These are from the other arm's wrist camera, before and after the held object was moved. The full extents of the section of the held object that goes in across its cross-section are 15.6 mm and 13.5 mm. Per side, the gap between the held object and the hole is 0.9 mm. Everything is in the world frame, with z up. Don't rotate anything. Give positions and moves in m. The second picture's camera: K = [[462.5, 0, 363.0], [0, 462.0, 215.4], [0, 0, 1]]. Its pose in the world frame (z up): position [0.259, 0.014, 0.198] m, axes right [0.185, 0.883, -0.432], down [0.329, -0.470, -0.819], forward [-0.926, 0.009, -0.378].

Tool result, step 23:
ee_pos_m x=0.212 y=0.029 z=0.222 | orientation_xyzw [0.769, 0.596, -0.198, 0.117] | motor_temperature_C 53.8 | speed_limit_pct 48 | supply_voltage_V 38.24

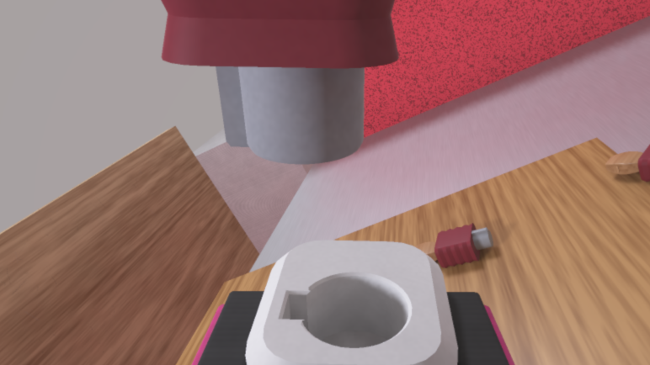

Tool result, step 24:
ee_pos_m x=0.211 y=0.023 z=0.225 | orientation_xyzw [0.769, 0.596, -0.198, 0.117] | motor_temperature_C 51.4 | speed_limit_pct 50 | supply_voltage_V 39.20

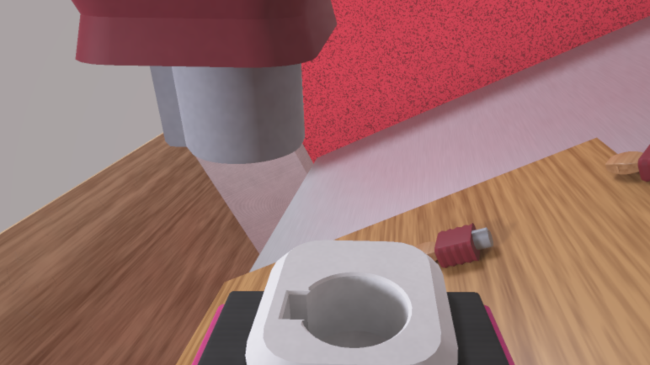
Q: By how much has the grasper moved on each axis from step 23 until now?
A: x=-0.001 y=-0.006 z=0.003
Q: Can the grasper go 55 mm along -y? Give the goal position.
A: x=0.211 y=-0.032 z=0.225
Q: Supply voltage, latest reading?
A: 39.20 V
